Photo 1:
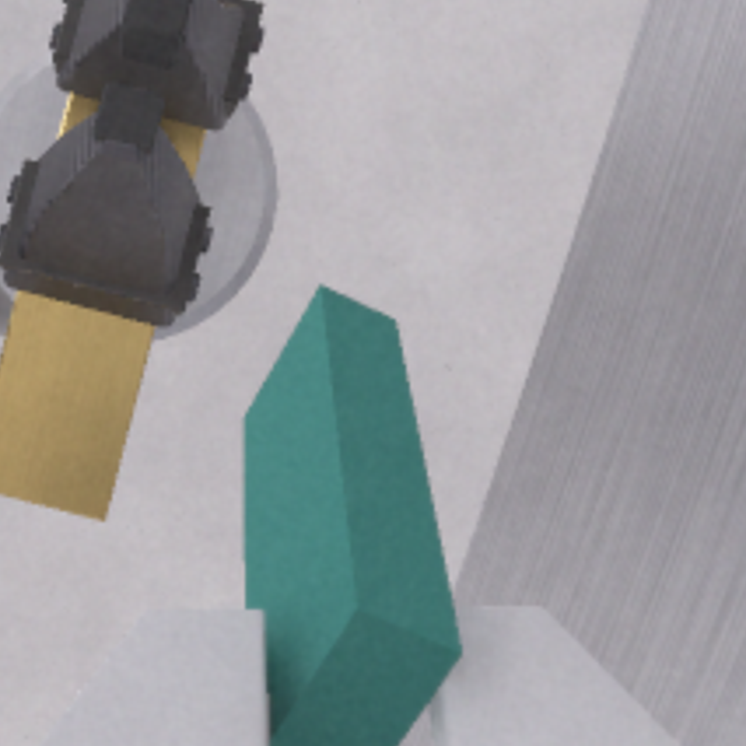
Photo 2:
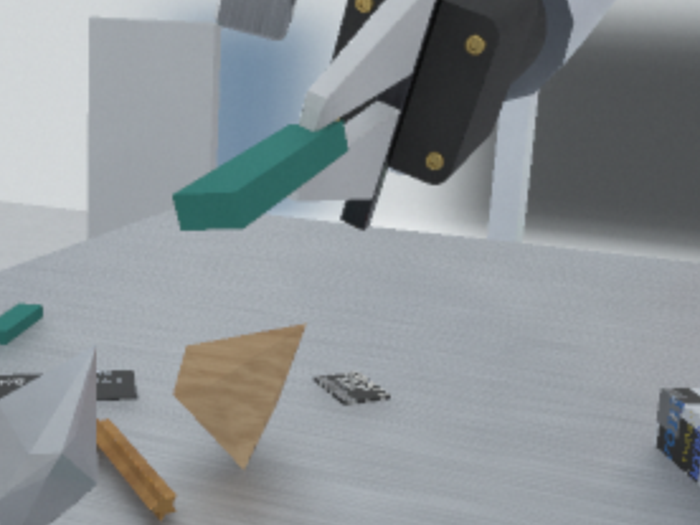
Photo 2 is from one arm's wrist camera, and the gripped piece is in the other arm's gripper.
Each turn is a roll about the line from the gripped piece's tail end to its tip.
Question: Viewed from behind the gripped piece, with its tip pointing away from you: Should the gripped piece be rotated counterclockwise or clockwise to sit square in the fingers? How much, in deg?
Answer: counterclockwise, 27 deg
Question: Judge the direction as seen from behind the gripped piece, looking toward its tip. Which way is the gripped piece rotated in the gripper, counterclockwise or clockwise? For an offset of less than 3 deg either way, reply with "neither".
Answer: clockwise
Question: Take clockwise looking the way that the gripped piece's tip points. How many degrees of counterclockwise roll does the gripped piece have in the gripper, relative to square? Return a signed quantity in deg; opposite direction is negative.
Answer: -27
